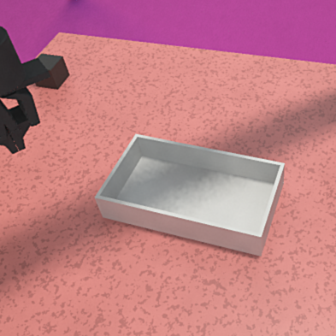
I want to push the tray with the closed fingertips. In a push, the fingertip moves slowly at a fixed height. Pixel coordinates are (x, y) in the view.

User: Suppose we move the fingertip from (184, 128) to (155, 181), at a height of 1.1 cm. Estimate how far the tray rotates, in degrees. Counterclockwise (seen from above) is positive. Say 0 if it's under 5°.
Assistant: 32

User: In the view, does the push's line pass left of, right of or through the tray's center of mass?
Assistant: Left of it
